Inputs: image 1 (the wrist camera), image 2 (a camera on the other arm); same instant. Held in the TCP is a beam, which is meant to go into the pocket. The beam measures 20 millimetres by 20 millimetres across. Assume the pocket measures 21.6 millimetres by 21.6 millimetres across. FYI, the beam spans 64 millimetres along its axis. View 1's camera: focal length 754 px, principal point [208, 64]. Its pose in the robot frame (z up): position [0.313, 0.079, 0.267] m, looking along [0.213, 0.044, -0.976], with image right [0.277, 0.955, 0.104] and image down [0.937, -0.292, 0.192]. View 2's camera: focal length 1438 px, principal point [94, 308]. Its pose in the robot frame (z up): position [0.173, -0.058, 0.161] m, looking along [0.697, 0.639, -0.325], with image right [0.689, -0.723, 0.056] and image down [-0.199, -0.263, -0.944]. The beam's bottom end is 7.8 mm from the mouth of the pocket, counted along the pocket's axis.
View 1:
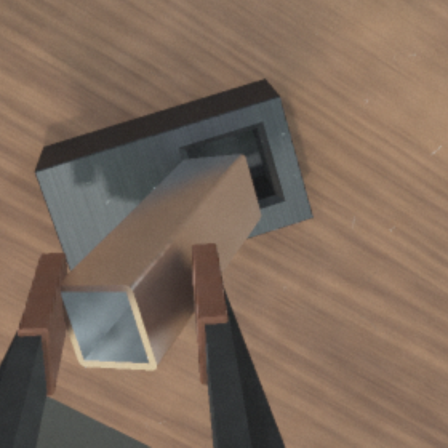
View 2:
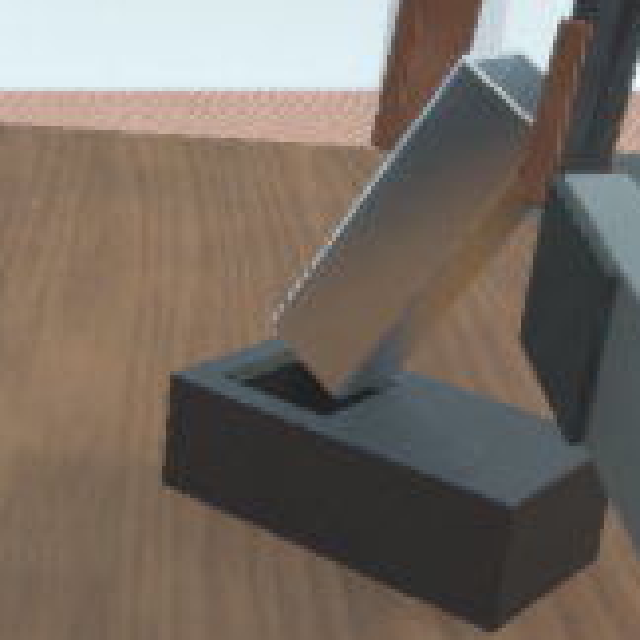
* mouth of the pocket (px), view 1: [232, 174]
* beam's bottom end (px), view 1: [221, 189]
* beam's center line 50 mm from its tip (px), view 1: [135, 290]
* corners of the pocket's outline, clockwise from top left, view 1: [186, 152], [258, 129], [277, 197], [207, 219]
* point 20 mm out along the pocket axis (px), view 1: [242, 200]
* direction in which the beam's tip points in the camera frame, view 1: [0.40, -0.31, 0.86]
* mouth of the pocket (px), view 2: [309, 380]
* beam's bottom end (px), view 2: [333, 348]
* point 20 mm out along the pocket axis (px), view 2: [320, 281]
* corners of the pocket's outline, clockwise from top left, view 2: [231, 376], [297, 352], [387, 383], [323, 411]
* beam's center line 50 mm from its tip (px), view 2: [485, 153]
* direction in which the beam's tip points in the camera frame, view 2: [-0.41, 0.68, 0.61]
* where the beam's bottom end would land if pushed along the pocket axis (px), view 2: [328, 386]
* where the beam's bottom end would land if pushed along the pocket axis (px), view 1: [218, 179]
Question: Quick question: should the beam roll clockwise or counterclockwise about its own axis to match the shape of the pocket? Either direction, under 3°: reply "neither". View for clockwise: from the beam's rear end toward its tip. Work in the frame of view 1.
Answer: neither
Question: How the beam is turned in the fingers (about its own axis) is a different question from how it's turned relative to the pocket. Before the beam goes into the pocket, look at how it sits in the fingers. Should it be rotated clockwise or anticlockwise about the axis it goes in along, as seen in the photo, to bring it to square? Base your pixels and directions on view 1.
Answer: It should be rotated clockwise.
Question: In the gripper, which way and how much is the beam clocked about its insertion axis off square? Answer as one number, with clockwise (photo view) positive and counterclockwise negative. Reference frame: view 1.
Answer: -15°
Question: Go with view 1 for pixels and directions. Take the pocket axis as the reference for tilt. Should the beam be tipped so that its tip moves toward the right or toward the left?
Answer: Its tip should move toward the left.
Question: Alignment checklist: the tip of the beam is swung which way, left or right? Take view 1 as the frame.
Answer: right
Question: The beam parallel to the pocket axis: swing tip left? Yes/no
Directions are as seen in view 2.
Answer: no
